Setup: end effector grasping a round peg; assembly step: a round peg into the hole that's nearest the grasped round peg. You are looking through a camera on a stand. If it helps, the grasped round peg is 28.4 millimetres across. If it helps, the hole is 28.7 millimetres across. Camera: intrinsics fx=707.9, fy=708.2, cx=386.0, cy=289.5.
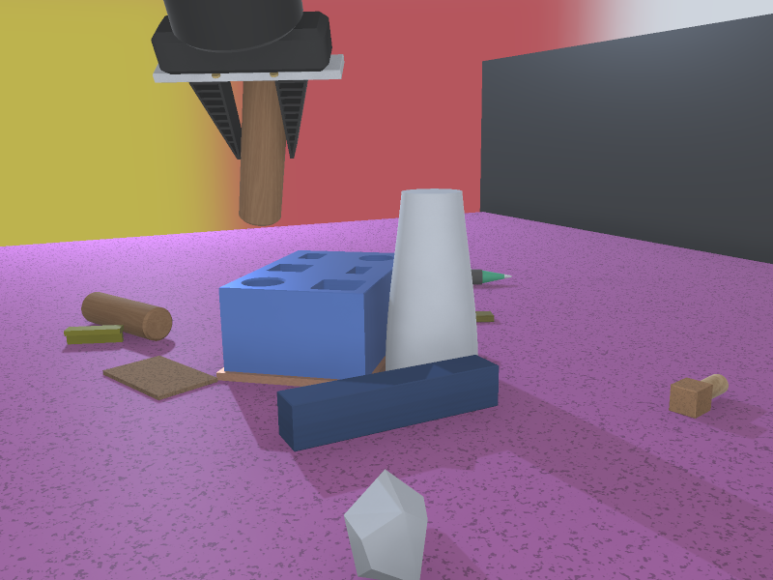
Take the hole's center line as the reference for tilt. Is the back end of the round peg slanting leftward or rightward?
It slants rightward.

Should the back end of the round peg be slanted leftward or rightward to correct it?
It should be slanted leftward.

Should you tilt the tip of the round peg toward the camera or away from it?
toward
